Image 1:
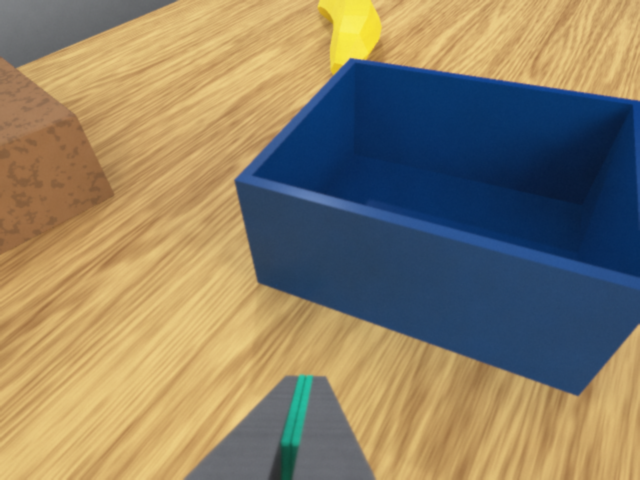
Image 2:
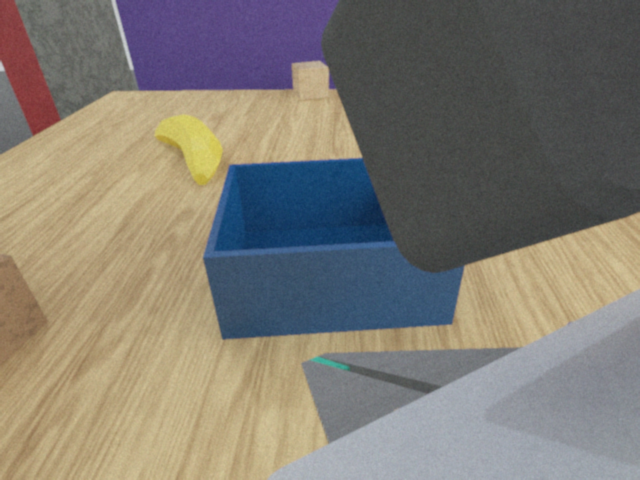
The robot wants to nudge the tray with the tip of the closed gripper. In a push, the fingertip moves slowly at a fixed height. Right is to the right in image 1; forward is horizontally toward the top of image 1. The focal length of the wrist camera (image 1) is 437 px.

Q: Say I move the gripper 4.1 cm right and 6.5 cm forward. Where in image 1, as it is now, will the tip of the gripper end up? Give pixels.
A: (425, 216)

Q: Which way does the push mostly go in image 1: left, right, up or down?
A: up

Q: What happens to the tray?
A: It slides along with almost no turn.

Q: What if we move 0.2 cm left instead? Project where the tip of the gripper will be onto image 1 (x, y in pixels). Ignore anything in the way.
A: (298, 393)
